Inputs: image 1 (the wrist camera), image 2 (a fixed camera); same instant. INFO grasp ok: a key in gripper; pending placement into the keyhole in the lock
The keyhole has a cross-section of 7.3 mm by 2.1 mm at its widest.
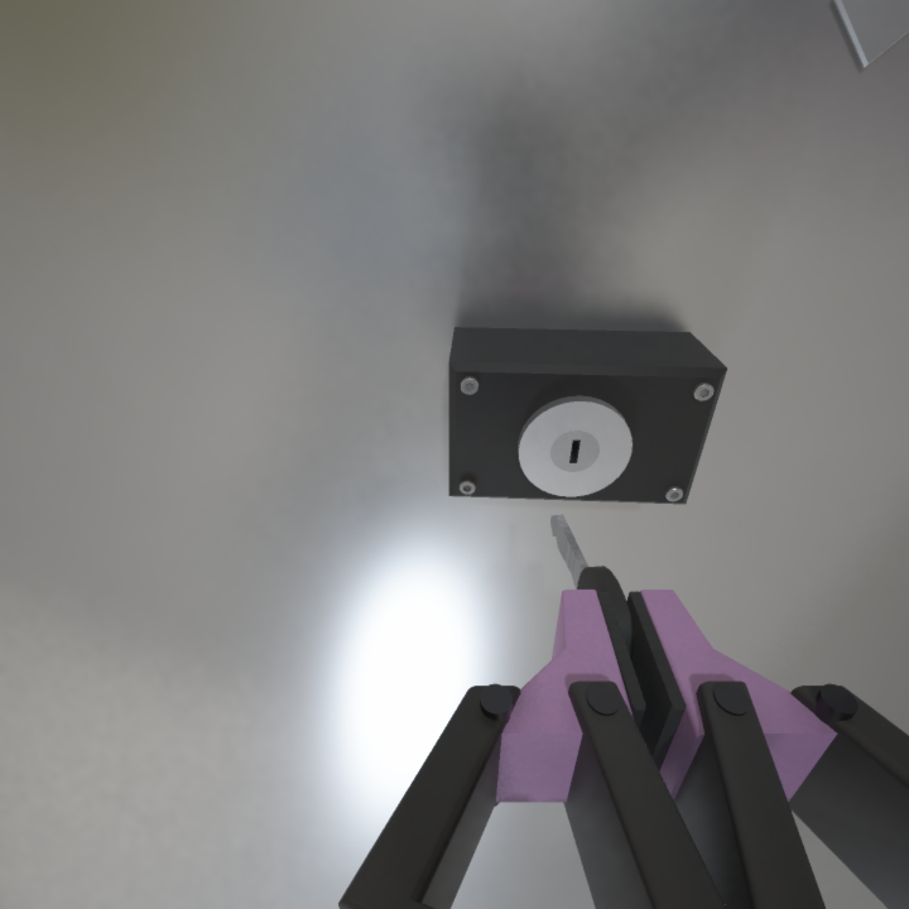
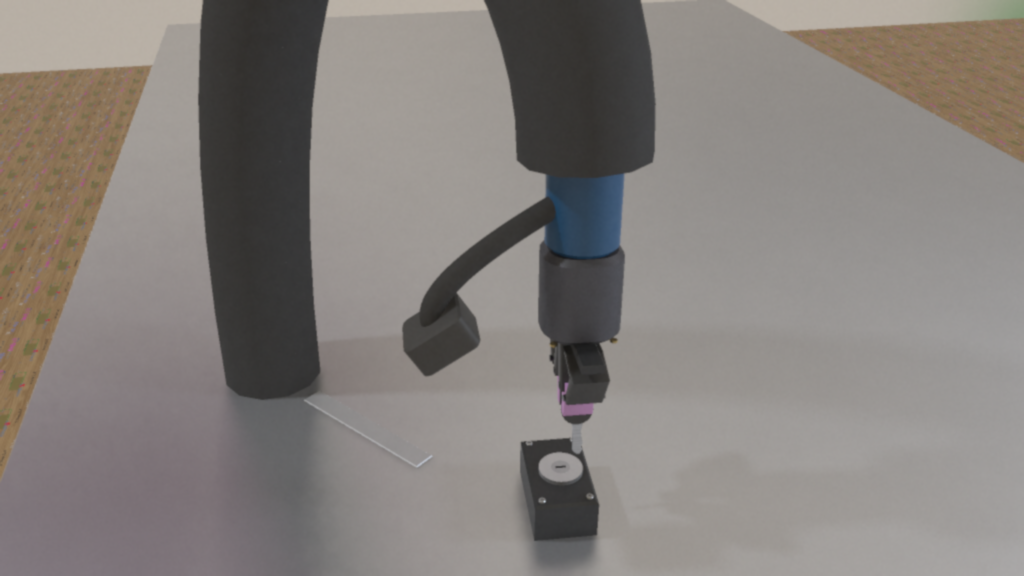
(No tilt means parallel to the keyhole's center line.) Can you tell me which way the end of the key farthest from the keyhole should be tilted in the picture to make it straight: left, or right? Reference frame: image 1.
Left
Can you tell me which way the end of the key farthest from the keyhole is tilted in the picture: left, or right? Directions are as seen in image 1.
Right
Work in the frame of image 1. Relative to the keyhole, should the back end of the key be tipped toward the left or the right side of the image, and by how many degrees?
Toward the left side, 10 degrees
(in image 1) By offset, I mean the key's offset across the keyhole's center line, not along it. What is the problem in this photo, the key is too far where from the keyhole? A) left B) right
A
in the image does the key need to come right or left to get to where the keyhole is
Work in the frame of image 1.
right
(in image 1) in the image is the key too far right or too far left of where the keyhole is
too far left
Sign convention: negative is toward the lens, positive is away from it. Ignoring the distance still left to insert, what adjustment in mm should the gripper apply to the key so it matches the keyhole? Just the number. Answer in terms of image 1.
-7.5
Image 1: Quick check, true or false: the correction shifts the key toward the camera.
True
